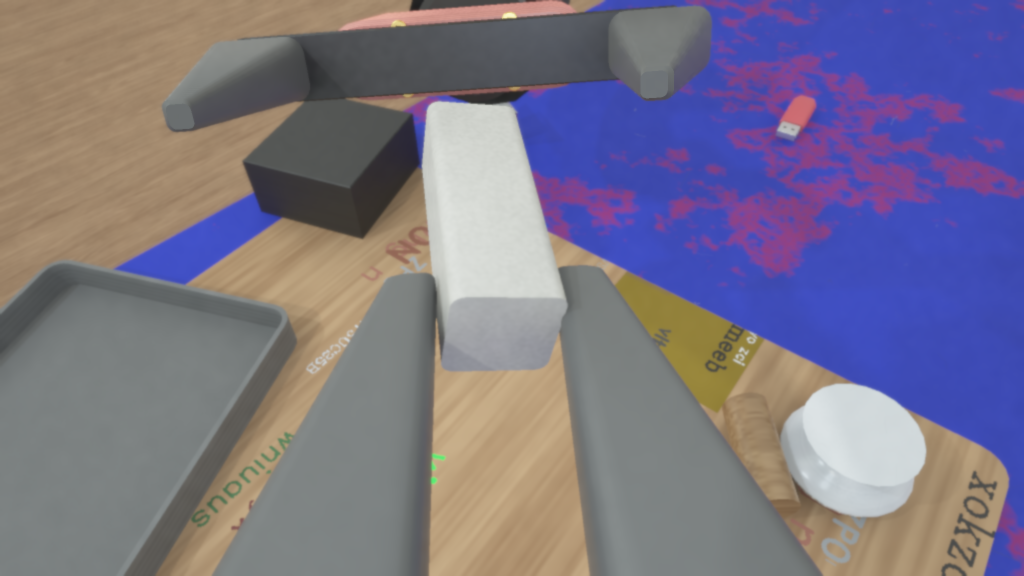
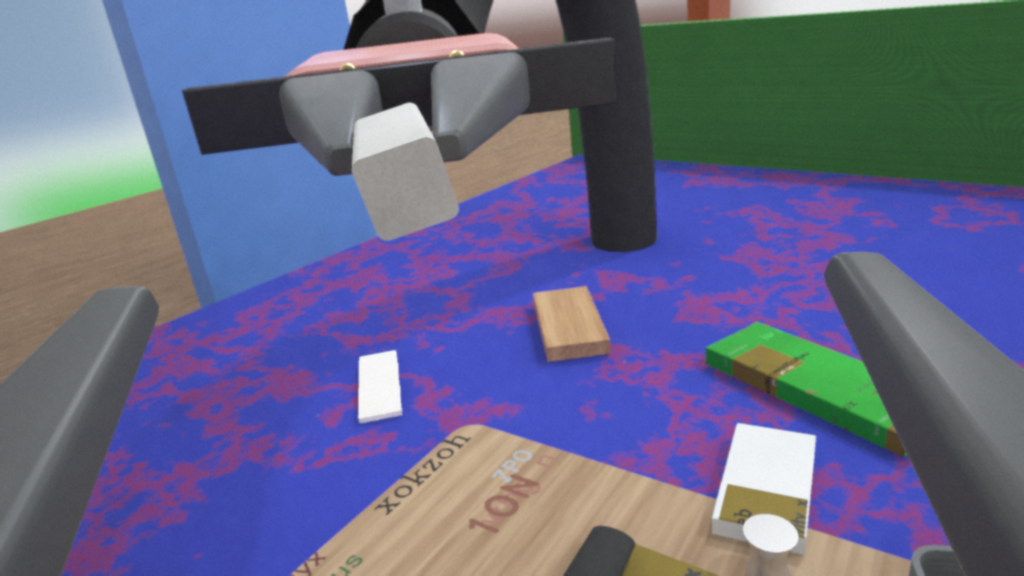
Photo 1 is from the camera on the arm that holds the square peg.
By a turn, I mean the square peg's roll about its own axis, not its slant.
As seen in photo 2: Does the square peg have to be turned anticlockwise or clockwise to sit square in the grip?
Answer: Clockwise
